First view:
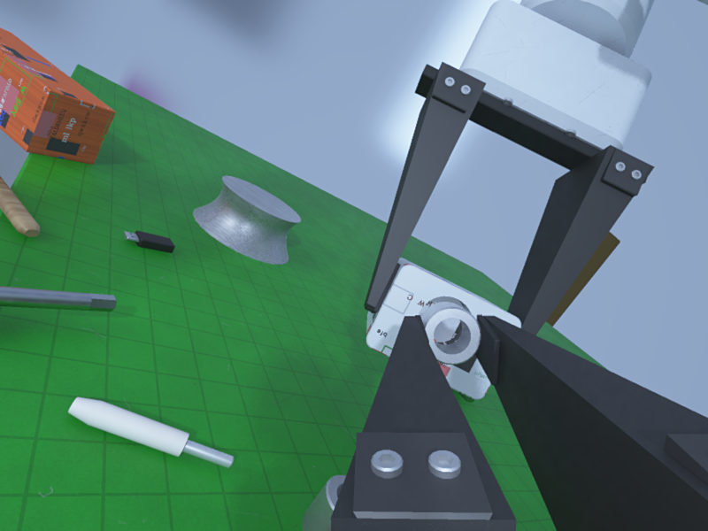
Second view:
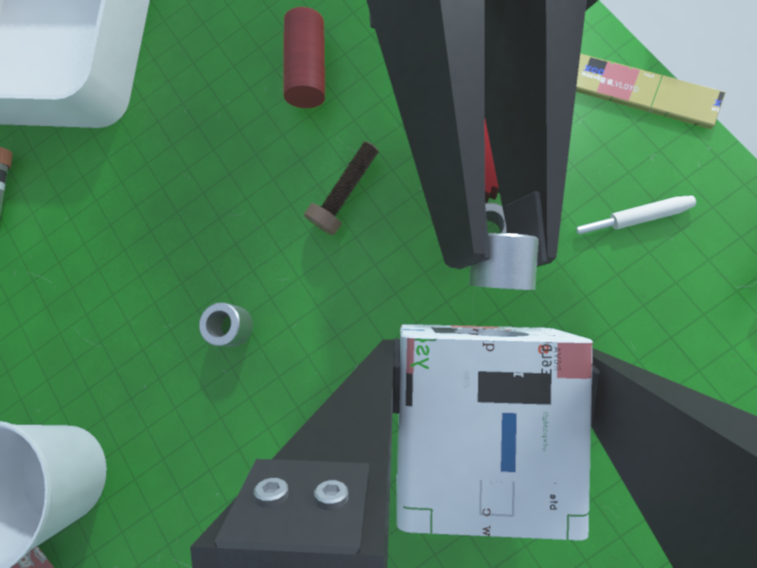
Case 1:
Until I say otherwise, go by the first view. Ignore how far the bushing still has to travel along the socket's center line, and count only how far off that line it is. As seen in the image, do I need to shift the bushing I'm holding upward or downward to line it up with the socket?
downward
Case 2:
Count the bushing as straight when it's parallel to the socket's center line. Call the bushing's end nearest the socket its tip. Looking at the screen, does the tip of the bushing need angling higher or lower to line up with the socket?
Higher
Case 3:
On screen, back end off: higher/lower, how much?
Higher, 3°
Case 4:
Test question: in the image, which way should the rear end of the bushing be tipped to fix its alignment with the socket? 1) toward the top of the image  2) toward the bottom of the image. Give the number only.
2
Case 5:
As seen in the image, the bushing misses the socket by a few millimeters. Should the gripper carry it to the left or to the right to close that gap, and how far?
To the right, 2.5 mm
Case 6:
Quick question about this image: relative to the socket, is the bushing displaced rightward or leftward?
It's displaced leftward.
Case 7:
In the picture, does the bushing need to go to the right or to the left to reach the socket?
It needs to go to the right.
